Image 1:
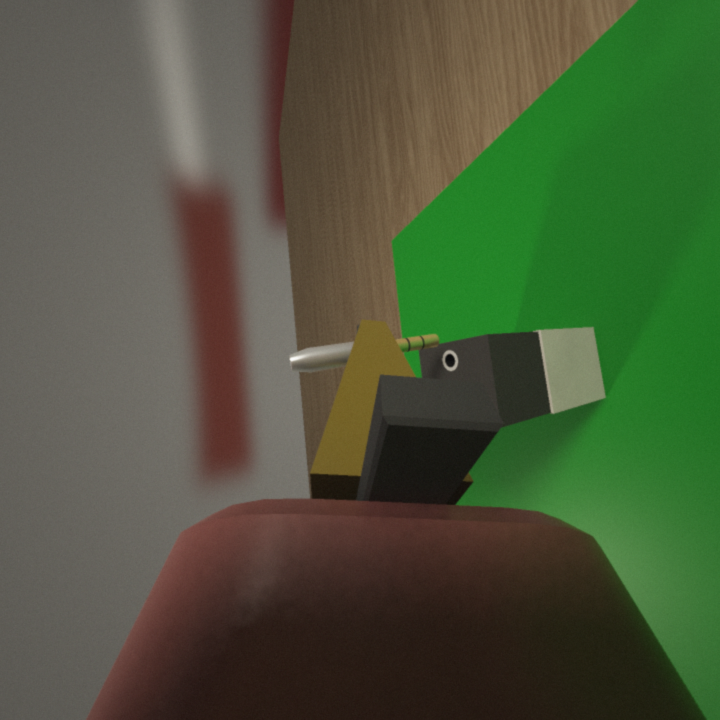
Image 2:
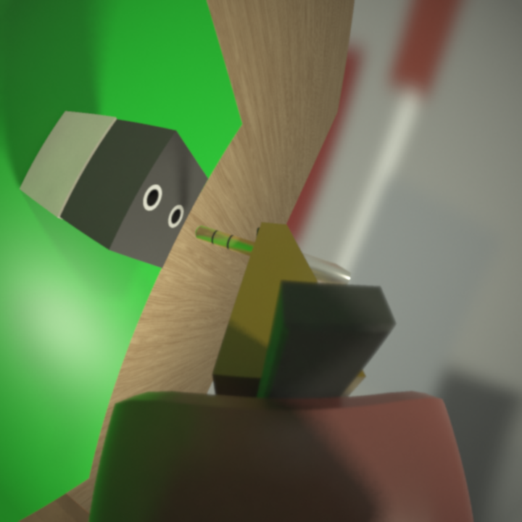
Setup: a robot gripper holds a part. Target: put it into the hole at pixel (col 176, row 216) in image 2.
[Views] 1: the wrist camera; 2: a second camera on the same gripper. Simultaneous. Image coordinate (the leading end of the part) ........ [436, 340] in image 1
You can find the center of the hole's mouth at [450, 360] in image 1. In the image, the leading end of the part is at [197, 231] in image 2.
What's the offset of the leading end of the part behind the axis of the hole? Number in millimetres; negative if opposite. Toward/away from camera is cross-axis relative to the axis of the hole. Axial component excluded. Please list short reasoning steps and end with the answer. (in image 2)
Image 2: tip at [197, 231], hole at [176, 216]
Image 1: tip at [436, 340], hole at [450, 360]
Let g be the gap along the axis, d the offset away from image 2's camera, and s the offset downward in image 2
s ≈ 2.3 mm
In image 2 it looks 11.9 mm out along the axis: 0.85 g + 0.53 d - 0.01 s = 11.9
In image 1 it looks -10.5 mm across the axis (down is positive): -0.99 d - 0.12 s = -10.5
Solving: g = 7.6 mm, d = 10.3 mm
Answer: 10.3
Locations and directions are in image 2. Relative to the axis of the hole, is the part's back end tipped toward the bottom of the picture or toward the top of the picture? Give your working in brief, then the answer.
Tip at [197, 231]
50 mm back along its center line: [305, 266]
If it were straight, that would be at [301, 277]
The difference has a component of 11.5 px toward the top of the picture
At about 2.49 px/mm, that's 11.5 / 2.49 = 4.6 mm
Its back end leans asin(4.6 / 50) = 5° that way, so its tip points toward the bottom of the picture
Answer: up
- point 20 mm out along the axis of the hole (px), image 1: [417, 364]
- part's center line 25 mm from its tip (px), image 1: [390, 347]
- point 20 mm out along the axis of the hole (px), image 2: [215, 233]
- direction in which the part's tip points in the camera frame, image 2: [-0.92, -0.30, 0.23]
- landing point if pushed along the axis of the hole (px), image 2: [184, 225]
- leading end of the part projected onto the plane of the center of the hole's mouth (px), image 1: [448, 339]
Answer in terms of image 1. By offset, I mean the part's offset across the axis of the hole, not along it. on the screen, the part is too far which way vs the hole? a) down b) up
b
